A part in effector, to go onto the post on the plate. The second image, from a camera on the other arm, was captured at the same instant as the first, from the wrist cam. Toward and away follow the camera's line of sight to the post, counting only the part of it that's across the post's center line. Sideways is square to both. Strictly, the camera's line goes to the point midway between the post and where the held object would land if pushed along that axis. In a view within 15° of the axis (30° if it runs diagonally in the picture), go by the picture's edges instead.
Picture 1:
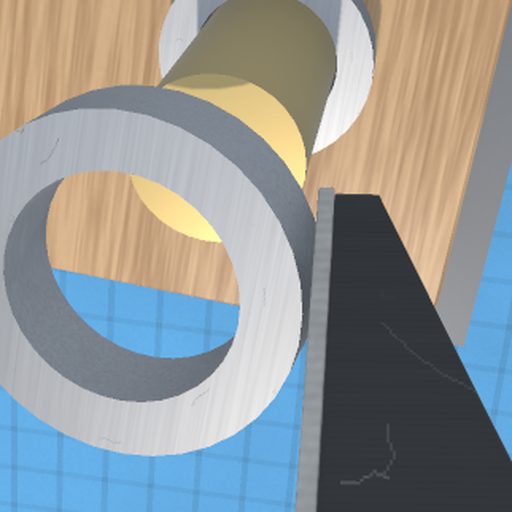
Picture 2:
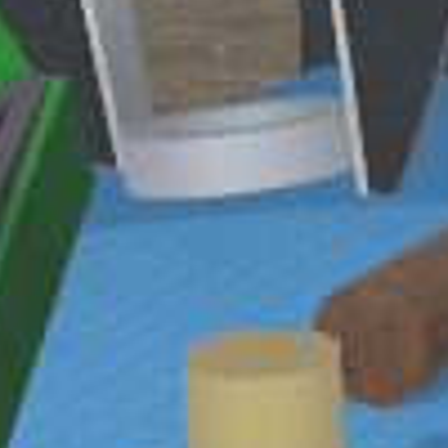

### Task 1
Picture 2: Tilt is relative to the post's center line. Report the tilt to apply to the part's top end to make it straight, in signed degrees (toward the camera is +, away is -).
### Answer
+6°

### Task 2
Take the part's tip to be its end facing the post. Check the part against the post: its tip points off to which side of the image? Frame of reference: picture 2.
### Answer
Right

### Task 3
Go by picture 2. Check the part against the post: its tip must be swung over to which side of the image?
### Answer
Left

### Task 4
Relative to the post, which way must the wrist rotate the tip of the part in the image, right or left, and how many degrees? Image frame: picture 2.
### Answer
Left, 6 degrees

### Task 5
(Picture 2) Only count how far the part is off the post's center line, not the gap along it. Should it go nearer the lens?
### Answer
Yes

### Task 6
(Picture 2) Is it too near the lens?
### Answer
No

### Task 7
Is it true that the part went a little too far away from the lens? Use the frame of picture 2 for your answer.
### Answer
Yes
